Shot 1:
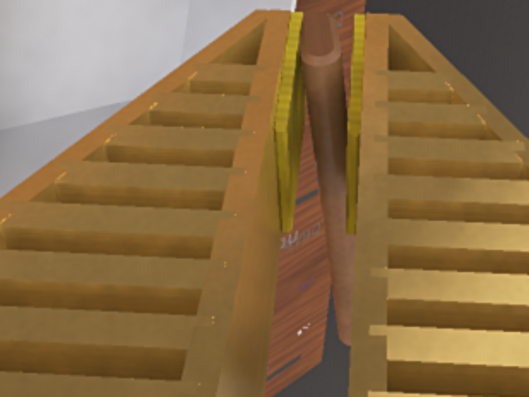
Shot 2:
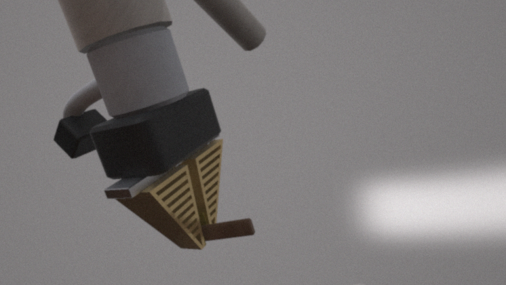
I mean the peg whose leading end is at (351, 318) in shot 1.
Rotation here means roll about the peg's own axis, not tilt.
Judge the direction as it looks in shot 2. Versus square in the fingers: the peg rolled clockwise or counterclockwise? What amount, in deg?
9.0° clockwise
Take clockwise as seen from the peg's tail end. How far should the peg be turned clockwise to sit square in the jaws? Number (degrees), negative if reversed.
9.0
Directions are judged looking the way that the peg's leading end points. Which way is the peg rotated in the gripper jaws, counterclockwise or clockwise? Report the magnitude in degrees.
9.0° counterclockwise
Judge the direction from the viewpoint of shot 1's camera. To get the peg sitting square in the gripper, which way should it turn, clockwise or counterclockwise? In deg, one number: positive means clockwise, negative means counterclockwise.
9.0
